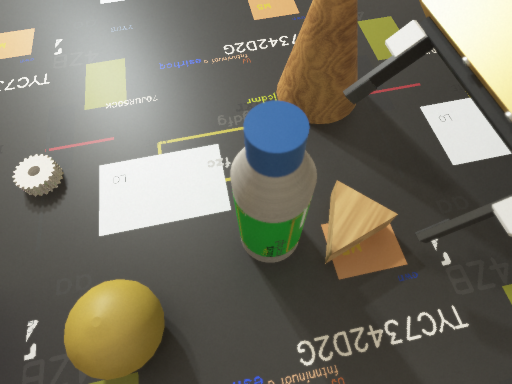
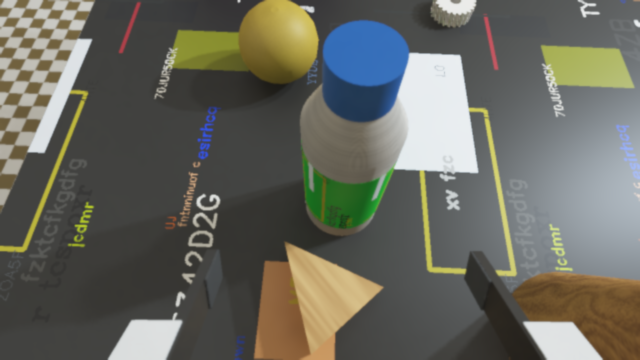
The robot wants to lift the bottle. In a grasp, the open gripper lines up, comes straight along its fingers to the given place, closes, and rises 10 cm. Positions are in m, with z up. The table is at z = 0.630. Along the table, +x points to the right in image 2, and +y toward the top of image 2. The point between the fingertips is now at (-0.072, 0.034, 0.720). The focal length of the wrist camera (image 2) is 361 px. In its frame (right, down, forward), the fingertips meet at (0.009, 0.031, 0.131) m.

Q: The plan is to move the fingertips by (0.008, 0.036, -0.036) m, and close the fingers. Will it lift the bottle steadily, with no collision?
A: No.

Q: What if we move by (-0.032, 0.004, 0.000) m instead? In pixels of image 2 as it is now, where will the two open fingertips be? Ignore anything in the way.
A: (135, 251) and (378, 252)

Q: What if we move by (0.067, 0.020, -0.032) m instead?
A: (386, 234) and (576, 235)
